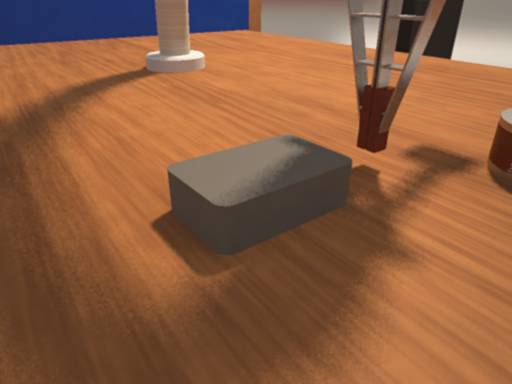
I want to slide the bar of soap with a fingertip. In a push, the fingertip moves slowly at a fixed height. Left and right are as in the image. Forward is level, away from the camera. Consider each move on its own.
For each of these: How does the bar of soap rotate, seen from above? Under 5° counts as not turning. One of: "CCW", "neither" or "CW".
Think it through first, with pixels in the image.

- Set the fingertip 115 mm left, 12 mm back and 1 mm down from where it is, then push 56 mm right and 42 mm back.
Center of mass: (261, 185)
Path: (201, 155) to (291, 183)
Looking along the push, its line passes 12 mm left of the center of mass.
Pushing on the left turns it clockwise.
Answer: CW

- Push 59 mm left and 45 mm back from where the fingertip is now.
Center of mass: (261, 185)
Path: (371, 148) to (289, 175)
Looking along the push, its line passes 1 mm left of the center of mass.
That leaves almost no lever to turn it.
Answer: neither

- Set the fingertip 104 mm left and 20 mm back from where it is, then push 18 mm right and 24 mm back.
Center of mass: (261, 185)
Path: (217, 158) to (244, 174)
The line of the push goes through the center of mass.
That leaves almost no lever to turn it.
Answer: neither
